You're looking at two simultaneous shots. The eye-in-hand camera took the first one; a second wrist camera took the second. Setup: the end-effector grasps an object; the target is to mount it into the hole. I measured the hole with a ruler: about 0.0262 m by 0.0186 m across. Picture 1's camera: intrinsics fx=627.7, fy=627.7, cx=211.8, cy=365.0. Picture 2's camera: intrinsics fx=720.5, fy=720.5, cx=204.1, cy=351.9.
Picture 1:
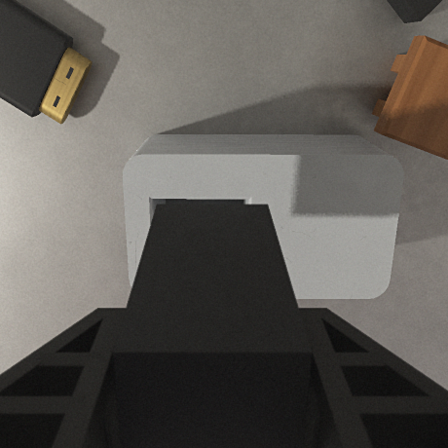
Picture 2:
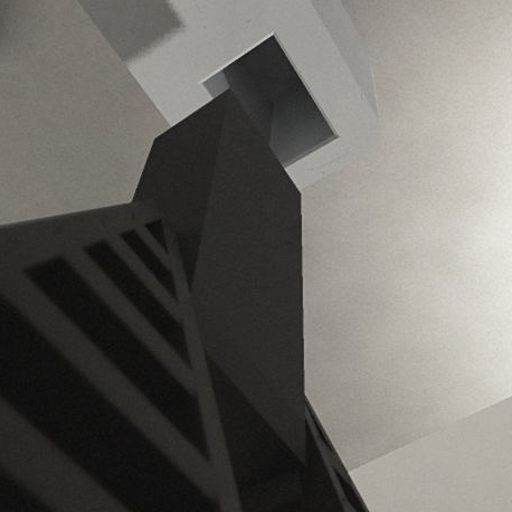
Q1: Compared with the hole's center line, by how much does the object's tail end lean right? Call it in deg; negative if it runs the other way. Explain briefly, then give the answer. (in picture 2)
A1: Tip at [228, 166]
50 mm back along its center line: [205, 319]
If it were straight, that would be at [196, 327]
The difference has a component of 7.3 px right
At about 6.95 px/mm, that's 7.3 / 6.95 = 1.1 mm
Its tail end leans asin(1.1 / 50) = 1° that way, so its tip points left
=> 1
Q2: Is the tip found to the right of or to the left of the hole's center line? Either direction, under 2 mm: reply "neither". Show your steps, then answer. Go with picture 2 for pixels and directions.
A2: Tip at [228, 166], hole at [269, 110]
Gap along the axis ≈ 27.2 mm
Pushed straight in, it lands at [240, 109]
Its miss has a component of 28.4 px left
Scale that way ≈ 4.47 px/mm
Offset = 28.4 / 4.47 = 6.4 mm
=> left
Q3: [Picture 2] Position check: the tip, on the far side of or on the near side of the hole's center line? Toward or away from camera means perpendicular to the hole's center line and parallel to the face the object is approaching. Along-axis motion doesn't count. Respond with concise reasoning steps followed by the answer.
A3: Picture 2: tip at [228, 166], hole at [269, 110]
Picture 1: tip at [212, 241], hole at [200, 233]
Let g be the gap along the axis, d the offset away from picture 2's camera, and s the offset to the right in picture 2
s ≈ -6.4 mm
In picture 2 it looks 11.2 mm out along the axis: 0.39 g + 0.92 d + 0.04 s = 11.2
In picture 1 it looks 1.5 mm out along the axis: 0.26 g - 0.56 d + 0.79 s = 1.5
Solving: g = 27.2 mm, d = 0.9 mm
=> far side
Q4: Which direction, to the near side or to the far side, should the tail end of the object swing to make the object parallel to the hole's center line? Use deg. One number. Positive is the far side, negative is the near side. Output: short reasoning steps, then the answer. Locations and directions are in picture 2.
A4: Tip at [228, 166]
50 mm back along its center line: [205, 319]
If it were straight, that would be at [196, 327]
The difference has a component of 9.9 px to the near side
At about 5.35 px/mm, that's 9.9 / 5.35 = 1.9 mm
Its tail end leans asin(1.9 / 50) = 2° that way, so its tip points to the far side
=> 2
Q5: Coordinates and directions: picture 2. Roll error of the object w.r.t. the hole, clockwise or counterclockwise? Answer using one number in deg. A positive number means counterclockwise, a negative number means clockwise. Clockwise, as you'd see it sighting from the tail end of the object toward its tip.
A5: 0
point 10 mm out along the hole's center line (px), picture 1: [199, 243]
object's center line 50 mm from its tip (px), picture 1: [212, 337]
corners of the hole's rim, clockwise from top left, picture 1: [151, 199], [248, 199], [247, 266], [154, 265]
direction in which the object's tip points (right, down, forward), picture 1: [0.00, -0.49, 0.87]
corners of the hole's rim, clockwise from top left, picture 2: [201, 84], [273, 35], [334, 136], [265, 175]
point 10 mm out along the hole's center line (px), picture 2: [266, 129]
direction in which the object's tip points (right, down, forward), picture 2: [0.09, -0.63, 0.77]
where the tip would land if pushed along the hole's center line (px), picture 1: [213, 214]
